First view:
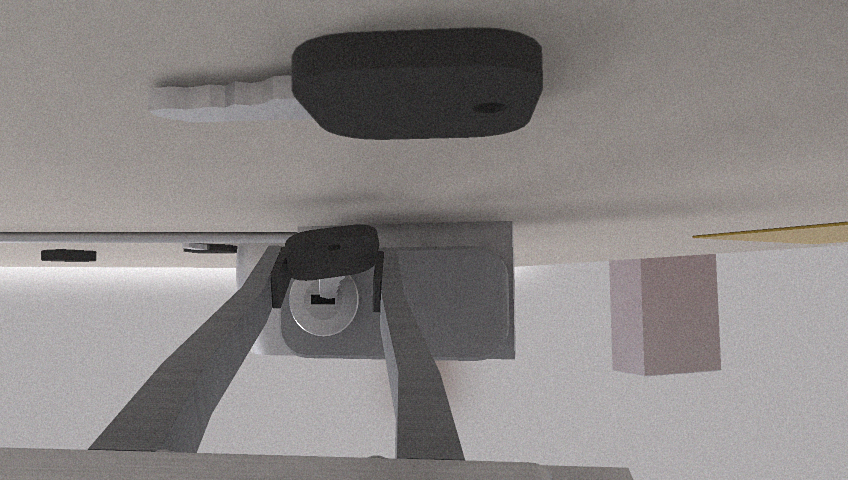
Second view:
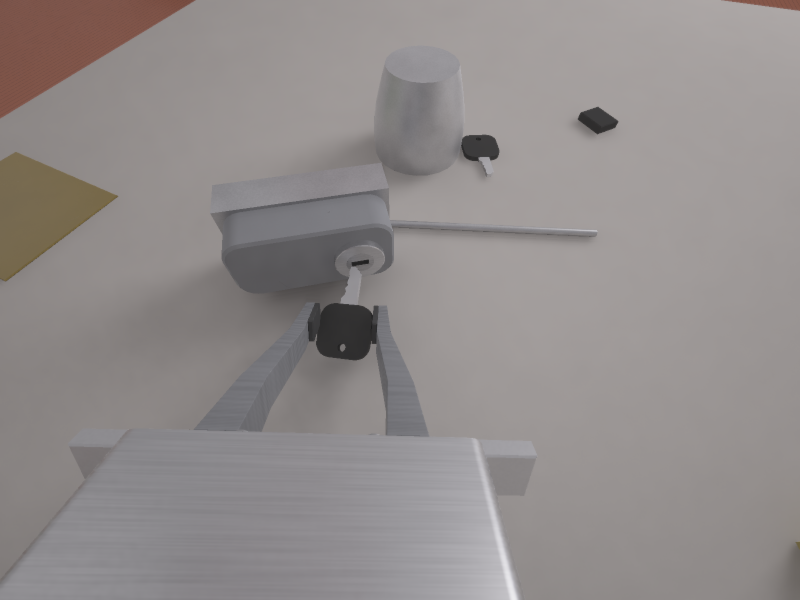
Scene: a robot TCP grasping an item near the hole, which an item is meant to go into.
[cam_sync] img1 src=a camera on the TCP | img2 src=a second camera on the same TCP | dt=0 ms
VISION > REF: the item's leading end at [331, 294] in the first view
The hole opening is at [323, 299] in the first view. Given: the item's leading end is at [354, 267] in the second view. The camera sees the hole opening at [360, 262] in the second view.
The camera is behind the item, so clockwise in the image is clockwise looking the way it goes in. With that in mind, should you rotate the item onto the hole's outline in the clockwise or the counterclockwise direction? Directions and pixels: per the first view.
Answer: Rotate it in the clockwise direction.
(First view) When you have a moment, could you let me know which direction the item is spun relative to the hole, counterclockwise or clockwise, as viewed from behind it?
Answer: Counterclockwise
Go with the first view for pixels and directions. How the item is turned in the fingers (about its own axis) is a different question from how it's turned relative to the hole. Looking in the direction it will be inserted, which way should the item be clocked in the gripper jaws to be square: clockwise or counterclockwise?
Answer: Clockwise
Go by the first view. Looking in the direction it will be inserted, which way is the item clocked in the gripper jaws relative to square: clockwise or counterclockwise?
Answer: Counterclockwise
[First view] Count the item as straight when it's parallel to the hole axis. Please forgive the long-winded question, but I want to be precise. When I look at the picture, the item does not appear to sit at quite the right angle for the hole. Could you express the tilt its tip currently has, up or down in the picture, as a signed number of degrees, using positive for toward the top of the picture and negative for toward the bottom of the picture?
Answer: -21°
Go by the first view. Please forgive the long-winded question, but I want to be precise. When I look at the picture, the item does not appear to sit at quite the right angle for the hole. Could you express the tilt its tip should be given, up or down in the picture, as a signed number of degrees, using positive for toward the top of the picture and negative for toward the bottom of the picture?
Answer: +21°
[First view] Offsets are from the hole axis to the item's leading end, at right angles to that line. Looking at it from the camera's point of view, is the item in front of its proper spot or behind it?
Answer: front
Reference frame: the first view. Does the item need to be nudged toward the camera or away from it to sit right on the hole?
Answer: Away from it
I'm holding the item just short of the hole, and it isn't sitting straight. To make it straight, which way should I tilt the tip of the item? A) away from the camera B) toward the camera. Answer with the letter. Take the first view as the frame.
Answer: B
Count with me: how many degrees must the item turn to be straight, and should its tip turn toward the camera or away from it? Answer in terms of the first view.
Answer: 21 degrees, toward the camera.
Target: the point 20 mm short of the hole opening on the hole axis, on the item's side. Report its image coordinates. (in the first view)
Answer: [300, 301]
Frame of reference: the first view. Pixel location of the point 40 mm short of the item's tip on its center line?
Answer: [332, 242]
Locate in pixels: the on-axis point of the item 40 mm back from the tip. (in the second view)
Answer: [342, 347]
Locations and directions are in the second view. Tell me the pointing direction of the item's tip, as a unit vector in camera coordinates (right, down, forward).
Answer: [0.12, -0.98, 0.17]
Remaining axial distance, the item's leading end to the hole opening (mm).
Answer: 1 mm
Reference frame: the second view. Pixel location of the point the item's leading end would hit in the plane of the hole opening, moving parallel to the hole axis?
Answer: [354, 266]
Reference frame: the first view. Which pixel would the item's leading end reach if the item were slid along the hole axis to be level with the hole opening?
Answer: [332, 294]
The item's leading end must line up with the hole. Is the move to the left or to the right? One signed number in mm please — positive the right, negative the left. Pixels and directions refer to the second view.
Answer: 3
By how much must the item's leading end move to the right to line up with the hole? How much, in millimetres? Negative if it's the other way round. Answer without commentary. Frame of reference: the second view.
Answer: 3
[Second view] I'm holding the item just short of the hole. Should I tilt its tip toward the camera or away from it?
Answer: Away from the camera.
